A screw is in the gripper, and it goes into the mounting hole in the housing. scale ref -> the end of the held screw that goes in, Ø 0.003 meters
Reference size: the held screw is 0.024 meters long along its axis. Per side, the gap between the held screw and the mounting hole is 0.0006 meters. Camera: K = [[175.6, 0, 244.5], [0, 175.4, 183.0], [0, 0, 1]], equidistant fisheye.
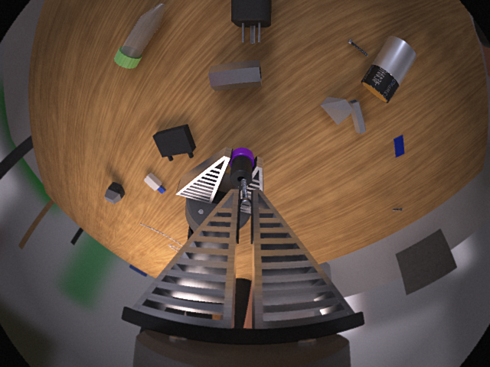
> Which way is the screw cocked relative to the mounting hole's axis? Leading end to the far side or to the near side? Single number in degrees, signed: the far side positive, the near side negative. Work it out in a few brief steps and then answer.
Leading end at [243, 180]
20 mm back along its center line: [245, 200]
If it were straight, that would be at [242, 205]
The difference has a component of 4.6 px to the near side
At about 1.19 px/mm, that's 4.6 / 1.19 = 3.9 mm
Its back end leans asin(3.9 / 20) = 11° that way, so its leading end points to the far side
Final answer: 11

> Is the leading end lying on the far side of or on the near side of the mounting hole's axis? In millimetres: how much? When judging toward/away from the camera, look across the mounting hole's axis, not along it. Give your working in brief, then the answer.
Leading end at [243, 180], mounting hole at [240, 179]
Gap along the axis ≈ 0.6 mm
Pushed straight in, it lands at [243, 180]
Its miss has a component of 0.6 px to the far side
Scale that way ≈ 1.18 px/mm
Offset = 0.6 / 1.18 = 0.5 mm
Final answer: Far side, 0.5 mm

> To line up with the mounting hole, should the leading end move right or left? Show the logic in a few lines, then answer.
Leading end at [243, 180], mounting hole at [240, 179]
Gap along the axis ≈ 0.6 mm
Pushed straight in, it lands at [243, 180]
Its miss has a component of 2.9 px right
Scale that way ≈ 1.6 px/mm
Offset = 2.9 / 1.6 = 1.8 mm
Final answer: Left

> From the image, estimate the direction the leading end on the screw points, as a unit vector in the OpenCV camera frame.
[-0.05, -0.54, 0.84]
